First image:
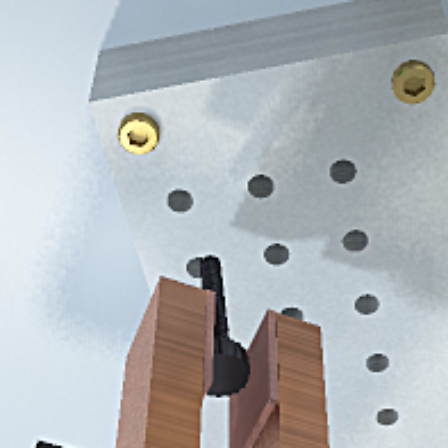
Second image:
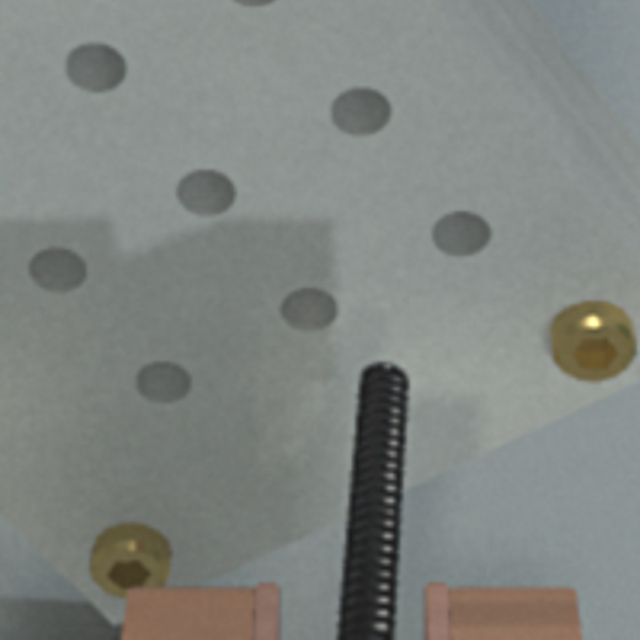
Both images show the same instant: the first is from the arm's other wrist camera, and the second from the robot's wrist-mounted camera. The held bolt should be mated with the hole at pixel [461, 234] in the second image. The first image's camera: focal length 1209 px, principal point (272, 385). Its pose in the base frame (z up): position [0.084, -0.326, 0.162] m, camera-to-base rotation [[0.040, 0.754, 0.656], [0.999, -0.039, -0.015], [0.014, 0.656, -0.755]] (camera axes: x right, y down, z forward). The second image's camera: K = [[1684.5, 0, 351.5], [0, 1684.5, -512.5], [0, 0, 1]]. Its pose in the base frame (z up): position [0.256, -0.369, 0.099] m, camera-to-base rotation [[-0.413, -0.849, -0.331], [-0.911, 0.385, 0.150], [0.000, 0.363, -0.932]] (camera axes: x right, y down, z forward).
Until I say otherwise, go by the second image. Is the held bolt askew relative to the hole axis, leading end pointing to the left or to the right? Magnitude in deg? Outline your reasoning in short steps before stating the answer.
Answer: Leading end at (384, 378)
10 mm back along its center line: (372, 545)
If it were straight, that would be at (387, 542)
The difference has a component of 15.7 px to the left
At about 19.15 px/mm, that's 15.7 / 19.15 = 0.8 mm
Its tail end leans asin(0.8 / 10) = 5° that way, so its leading end points to the right
So: right, 5 deg
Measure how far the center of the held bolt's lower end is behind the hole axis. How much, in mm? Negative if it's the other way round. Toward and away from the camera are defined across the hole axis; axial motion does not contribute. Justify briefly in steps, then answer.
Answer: The second image: leading end at (384, 378), hole at (461, 234)
The first image: leading end at (210, 263), hole at (179, 201)
Let g be the gap along the axis, d the offset away from the second image's camera, and s the offset to the right in the second image
s ≈ -5.1 mm
In the second image it looks 7.3 mm out along the axis: 0.71 g + 0.7 d + 0.02 s = 7.3
In the first image it looks 7.9 mm out along the axis: 0.54 g - 0.82 d - 0.18 s = 7.9
Solving: g = 11.4 mm, d = -1.0 mm
So: -1.0
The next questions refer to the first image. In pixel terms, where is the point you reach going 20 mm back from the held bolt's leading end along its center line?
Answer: (219, 358)
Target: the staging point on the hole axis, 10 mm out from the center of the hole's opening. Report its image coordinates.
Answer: (176, 241)
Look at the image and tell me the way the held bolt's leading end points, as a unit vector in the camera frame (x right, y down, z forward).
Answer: [-0.10, -0.66, 0.75]
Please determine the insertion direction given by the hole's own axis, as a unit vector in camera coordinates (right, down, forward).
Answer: [-0.01, -0.66, 0.75]
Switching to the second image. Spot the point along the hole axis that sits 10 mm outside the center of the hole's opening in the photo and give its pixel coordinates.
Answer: (471, 366)
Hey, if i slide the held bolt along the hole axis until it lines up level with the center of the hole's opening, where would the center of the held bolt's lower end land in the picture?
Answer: (381, 225)
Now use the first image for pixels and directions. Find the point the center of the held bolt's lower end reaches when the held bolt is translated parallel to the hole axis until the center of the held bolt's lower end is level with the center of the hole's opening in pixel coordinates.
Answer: (212, 216)
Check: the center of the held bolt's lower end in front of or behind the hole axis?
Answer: behind
